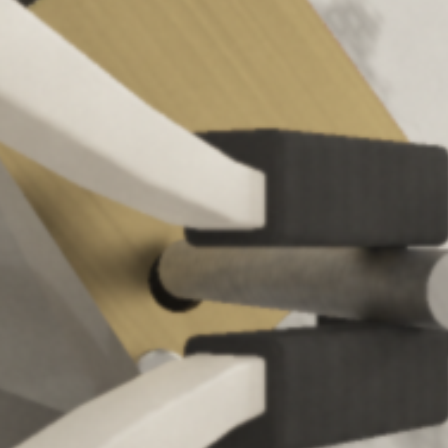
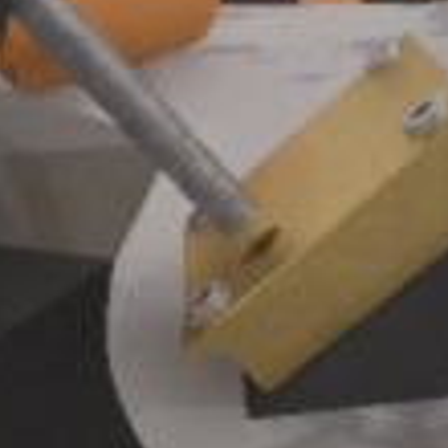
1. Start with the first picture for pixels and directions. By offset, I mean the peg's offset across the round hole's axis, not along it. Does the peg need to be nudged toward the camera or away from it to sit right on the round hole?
Away from it
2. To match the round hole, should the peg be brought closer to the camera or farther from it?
Farther
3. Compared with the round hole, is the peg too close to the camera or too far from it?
Too close
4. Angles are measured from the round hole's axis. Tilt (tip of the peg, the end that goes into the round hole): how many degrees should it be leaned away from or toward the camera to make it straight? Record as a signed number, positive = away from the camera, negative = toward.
2°
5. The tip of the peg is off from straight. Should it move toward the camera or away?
away
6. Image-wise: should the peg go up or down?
Down
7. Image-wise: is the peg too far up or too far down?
Too far up
